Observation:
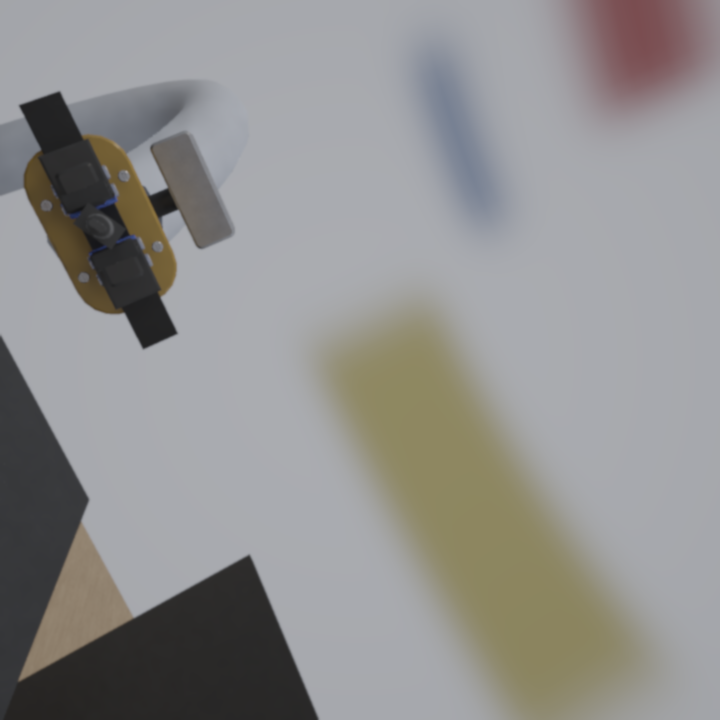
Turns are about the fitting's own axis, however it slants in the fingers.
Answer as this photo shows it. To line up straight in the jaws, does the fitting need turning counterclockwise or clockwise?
Clockwise
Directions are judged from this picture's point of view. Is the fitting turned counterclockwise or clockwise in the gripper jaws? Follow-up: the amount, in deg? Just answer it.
Counterclockwise, 31°
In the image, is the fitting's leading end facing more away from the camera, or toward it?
Toward
